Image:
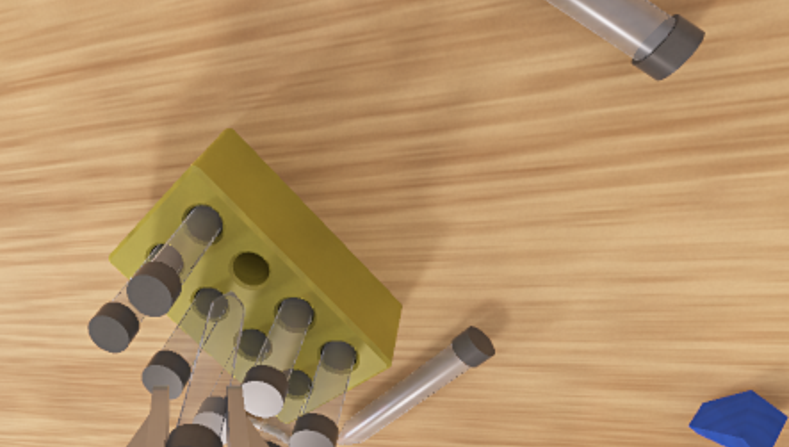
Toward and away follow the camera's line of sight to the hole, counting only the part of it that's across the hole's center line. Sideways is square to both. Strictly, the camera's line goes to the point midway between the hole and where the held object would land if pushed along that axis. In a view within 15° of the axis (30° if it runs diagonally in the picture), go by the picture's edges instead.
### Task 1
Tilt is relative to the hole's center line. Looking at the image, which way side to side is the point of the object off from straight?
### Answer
Left
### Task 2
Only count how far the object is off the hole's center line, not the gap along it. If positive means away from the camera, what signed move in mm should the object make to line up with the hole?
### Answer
-6.8 mm
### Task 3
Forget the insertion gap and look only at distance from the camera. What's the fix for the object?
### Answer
Move it toward the camera.
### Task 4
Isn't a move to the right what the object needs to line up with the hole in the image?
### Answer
Yes
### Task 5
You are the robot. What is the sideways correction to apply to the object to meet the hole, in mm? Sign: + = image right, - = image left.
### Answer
+1.3 mm
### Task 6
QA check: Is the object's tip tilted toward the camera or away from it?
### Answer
The tip is tilted 7° away from the camera.
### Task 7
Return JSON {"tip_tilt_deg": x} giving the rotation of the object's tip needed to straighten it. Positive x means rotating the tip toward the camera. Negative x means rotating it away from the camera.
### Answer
{"tip_tilt_deg": 7}
